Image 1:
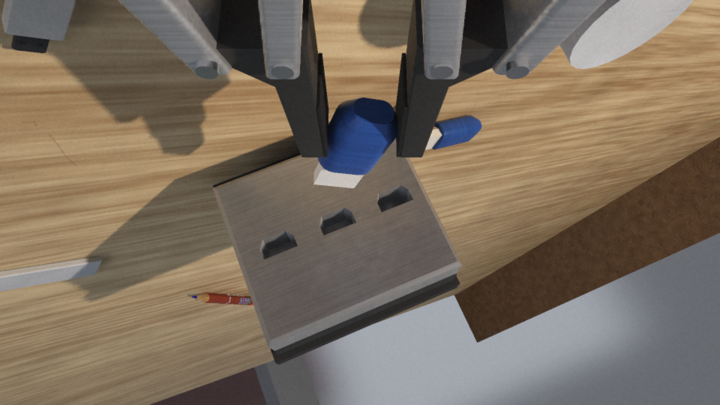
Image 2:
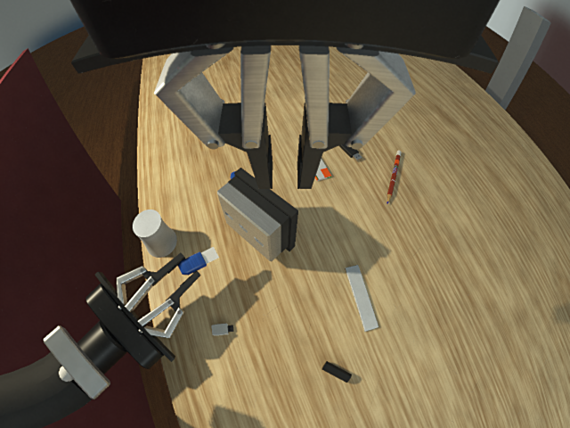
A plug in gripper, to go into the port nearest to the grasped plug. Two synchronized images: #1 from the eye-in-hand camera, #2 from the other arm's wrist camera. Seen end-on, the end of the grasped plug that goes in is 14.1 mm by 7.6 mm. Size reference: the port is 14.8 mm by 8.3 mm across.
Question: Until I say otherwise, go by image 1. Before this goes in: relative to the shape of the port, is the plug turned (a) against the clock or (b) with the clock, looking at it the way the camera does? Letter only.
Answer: b
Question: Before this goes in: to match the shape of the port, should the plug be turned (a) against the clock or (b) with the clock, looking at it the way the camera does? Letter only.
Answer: a
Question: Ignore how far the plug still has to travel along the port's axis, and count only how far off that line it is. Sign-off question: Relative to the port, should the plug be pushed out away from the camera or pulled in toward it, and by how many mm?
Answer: In toward the camera, 1.4 mm
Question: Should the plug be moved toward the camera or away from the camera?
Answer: toward the camera
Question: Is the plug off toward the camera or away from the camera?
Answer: away from the camera
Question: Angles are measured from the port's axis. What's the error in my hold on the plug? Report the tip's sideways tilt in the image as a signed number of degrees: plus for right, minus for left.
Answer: -15°
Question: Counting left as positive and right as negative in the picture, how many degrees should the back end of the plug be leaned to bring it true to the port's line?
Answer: 15°
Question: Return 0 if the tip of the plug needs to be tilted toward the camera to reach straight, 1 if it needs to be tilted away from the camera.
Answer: 0
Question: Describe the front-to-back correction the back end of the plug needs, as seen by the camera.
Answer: Leaning away from the camera
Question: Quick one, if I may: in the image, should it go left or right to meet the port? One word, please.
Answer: left
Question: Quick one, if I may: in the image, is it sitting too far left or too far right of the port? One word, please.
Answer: right
